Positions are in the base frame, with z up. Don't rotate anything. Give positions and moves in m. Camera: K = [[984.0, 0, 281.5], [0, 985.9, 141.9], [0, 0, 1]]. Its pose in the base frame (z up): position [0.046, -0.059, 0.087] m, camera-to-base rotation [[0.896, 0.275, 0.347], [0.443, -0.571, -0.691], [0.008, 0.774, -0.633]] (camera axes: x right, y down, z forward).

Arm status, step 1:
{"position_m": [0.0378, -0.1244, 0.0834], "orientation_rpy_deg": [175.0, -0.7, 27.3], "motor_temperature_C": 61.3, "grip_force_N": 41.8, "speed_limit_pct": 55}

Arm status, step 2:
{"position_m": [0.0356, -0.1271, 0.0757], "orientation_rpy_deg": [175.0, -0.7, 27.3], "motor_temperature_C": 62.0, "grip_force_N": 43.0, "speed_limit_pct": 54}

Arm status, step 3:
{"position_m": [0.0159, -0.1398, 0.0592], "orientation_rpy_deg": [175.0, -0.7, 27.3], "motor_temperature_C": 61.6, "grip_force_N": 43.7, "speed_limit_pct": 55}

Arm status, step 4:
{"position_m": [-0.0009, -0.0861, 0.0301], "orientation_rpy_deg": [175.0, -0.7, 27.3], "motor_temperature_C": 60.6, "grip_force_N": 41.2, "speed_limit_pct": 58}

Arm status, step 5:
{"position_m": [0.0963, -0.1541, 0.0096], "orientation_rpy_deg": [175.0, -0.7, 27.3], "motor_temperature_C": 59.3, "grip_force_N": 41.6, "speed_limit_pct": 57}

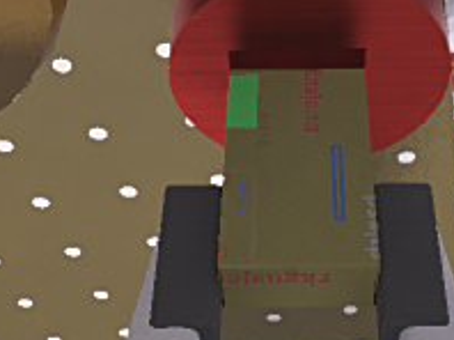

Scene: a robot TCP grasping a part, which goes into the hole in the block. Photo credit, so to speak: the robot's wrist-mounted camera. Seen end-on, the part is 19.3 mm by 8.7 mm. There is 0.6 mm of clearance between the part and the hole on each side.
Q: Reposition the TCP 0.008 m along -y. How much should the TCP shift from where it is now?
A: [0.0000, -0.0080, 0.0000]
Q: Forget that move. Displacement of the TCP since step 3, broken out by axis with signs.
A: [0.0804, -0.0143, -0.0496]
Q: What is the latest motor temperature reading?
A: 59.3 C
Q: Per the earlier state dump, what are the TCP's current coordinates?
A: [0.0963, -0.1541, 0.0096]
